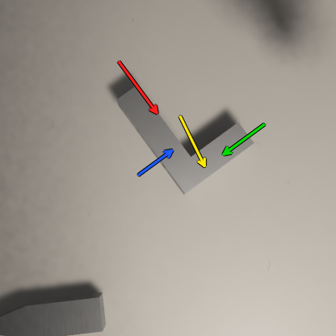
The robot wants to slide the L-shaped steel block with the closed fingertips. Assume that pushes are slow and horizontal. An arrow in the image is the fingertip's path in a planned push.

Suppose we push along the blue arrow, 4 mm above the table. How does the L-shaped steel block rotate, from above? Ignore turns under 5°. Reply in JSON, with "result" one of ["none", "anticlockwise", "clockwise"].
{"result": "none"}
